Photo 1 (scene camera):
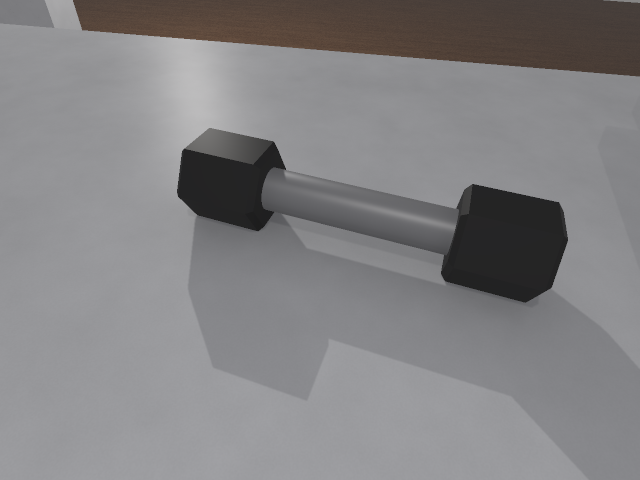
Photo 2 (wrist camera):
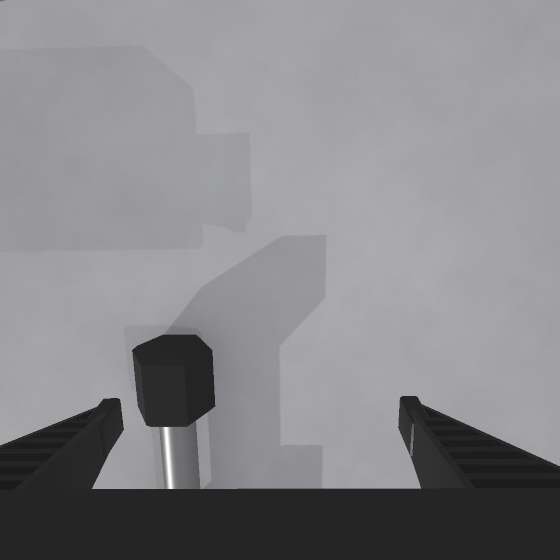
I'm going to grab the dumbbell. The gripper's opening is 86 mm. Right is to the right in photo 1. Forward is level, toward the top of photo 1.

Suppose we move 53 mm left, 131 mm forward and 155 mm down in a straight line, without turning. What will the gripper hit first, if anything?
The dumbbell
